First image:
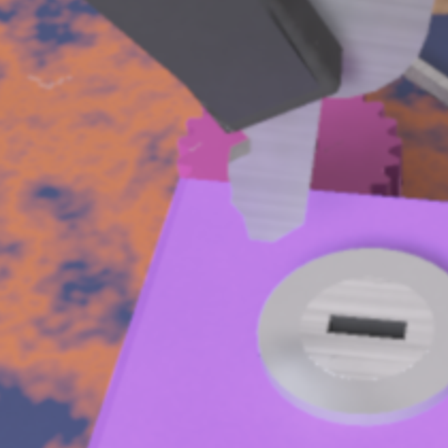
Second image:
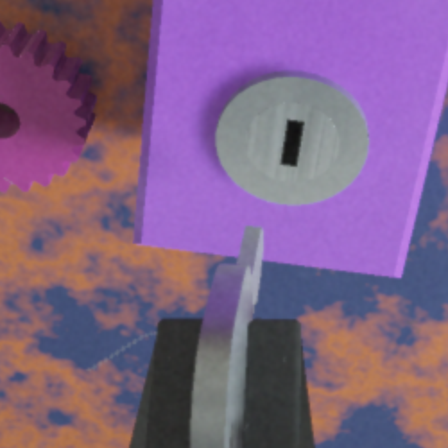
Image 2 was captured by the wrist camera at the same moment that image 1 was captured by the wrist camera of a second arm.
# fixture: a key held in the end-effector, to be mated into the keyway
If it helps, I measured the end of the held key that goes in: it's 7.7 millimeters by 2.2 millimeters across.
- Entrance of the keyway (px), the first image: (367,327)
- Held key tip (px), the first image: (262,232)
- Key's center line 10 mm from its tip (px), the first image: (270,156)
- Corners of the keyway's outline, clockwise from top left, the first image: (330,314), (407,321), (404,340), (326,333)
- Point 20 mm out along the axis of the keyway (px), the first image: (358,186)
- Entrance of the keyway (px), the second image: (292,143)
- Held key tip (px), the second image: (255,239)
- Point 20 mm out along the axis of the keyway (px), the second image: (286,236)
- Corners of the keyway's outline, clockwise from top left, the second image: (287,118), (304,121), (297,166), (279,164)
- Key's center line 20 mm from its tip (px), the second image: (237,329)
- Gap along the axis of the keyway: 9.0 mm
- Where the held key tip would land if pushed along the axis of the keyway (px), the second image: (259,198)
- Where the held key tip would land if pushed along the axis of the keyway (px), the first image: (270,293)
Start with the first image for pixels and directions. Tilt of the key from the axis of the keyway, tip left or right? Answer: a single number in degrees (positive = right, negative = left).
-10
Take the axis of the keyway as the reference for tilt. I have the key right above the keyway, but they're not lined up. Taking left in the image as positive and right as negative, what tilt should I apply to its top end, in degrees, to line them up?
10°
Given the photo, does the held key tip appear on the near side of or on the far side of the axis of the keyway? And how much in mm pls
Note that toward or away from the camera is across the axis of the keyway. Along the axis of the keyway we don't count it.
5.9 mm to the far side
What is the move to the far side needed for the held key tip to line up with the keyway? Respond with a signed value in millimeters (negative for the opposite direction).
-5.9
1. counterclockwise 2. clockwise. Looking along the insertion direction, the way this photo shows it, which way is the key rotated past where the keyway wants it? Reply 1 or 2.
1
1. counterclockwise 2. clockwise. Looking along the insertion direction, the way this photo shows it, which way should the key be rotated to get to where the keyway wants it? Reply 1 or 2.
2
